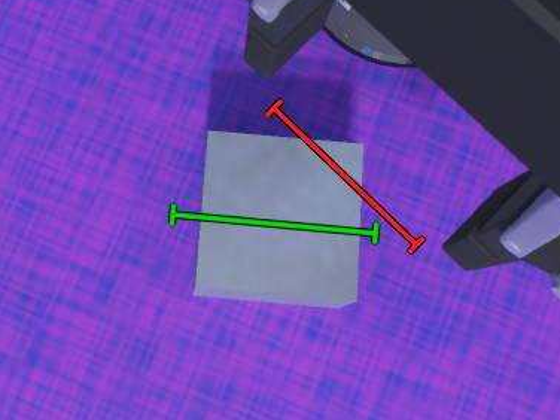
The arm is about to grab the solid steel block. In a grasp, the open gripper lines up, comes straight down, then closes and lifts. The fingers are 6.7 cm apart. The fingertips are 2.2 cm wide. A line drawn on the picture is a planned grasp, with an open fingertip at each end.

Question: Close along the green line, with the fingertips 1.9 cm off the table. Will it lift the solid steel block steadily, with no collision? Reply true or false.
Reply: true
